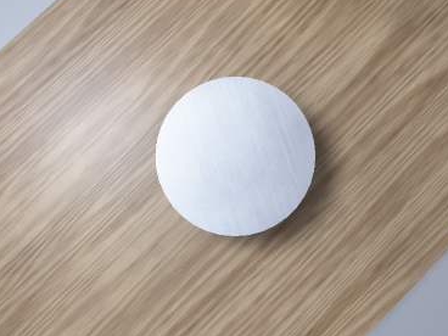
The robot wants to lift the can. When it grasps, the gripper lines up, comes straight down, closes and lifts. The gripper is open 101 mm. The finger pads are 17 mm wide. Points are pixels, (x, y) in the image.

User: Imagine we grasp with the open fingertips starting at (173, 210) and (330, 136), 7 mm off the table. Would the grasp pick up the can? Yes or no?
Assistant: Yes
